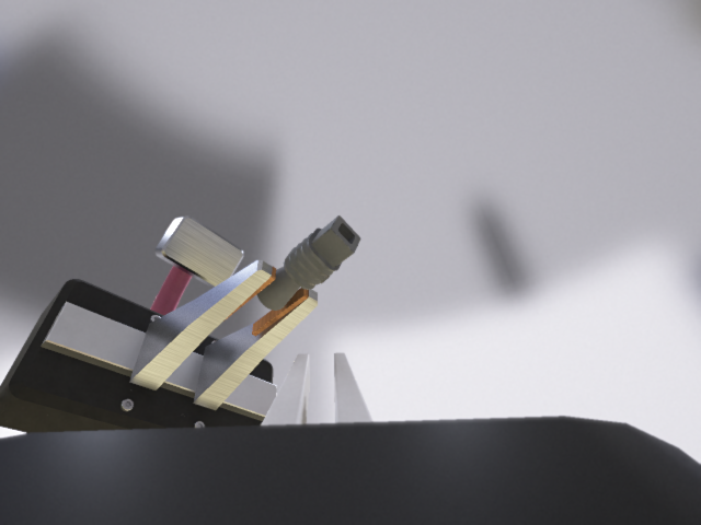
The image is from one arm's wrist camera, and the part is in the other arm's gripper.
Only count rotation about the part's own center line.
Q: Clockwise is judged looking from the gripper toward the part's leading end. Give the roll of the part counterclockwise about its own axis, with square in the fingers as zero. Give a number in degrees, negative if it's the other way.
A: +23
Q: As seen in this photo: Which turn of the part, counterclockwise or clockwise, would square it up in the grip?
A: Counterclockwise
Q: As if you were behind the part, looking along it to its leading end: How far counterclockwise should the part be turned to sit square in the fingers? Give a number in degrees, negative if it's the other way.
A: -23
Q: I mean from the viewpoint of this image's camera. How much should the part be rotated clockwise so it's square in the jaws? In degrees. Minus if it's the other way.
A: -23
